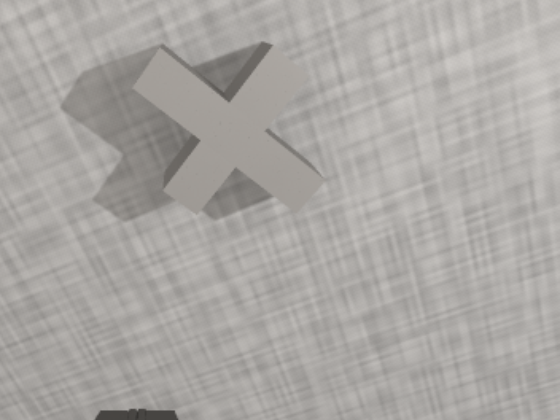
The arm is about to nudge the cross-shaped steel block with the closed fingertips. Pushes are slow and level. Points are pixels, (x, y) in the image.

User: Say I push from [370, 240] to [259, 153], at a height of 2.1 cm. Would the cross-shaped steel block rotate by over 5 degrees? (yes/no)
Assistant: no
